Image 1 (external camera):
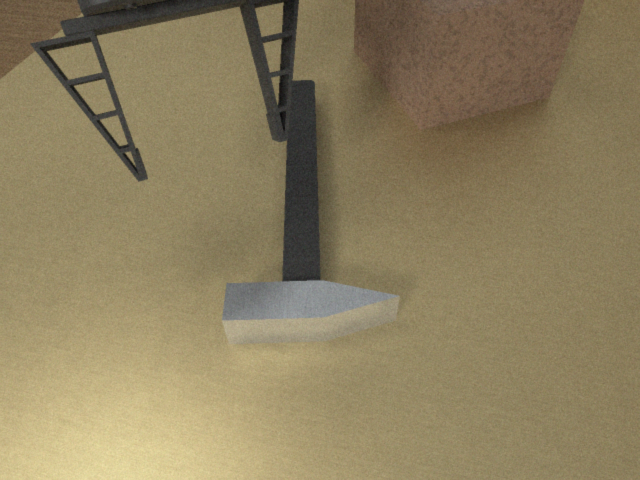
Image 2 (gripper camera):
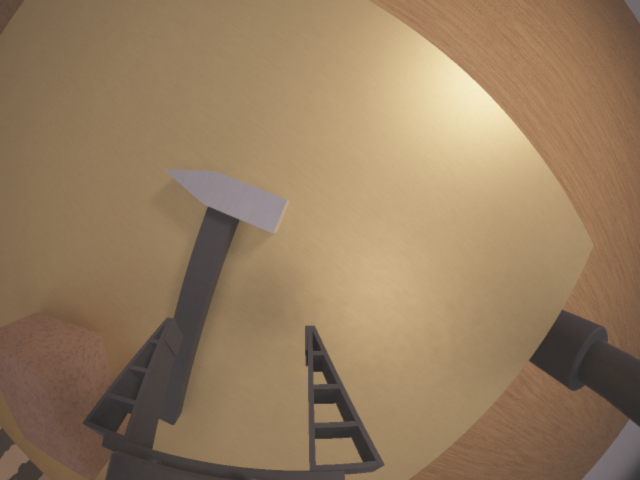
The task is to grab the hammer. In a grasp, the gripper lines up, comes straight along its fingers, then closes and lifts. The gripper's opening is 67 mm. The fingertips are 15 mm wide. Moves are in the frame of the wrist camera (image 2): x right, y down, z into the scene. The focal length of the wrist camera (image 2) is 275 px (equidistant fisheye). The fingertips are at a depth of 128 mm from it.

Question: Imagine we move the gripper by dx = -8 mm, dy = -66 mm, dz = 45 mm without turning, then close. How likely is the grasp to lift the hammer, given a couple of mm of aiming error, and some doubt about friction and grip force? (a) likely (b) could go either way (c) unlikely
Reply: a
